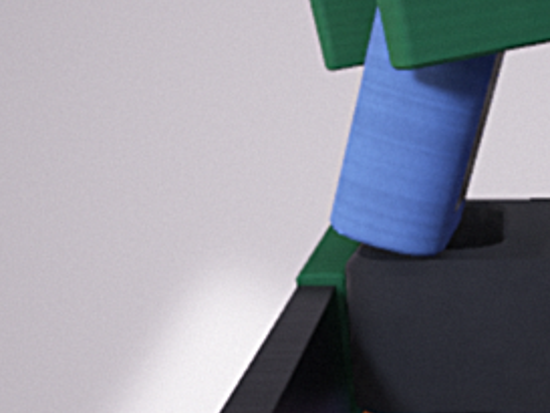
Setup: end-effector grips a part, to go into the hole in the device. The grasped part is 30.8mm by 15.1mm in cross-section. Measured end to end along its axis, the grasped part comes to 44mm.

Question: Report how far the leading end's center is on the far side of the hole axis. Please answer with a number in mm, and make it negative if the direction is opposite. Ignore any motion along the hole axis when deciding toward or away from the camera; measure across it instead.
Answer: -9.5

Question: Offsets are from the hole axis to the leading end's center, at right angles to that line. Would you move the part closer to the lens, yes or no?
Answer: No

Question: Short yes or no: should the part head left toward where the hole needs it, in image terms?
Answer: No

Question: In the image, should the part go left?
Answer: No

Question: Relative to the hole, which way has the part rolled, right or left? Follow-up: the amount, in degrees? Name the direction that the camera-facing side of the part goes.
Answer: Left, 3 degrees

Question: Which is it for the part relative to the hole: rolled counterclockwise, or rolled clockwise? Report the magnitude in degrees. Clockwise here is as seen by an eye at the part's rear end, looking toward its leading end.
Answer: Clockwise, 3 degrees

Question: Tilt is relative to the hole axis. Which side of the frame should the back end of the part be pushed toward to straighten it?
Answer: Left

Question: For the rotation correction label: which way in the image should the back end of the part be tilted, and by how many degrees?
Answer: Left, 17°

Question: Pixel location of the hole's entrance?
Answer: (453, 222)

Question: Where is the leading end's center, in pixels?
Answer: (400, 222)

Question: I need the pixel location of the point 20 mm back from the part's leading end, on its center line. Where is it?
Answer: (435, 84)

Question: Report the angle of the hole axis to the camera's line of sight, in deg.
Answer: 77 degrees

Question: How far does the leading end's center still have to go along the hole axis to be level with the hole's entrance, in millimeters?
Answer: 2.4 mm

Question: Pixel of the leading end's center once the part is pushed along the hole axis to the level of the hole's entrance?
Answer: (401, 239)
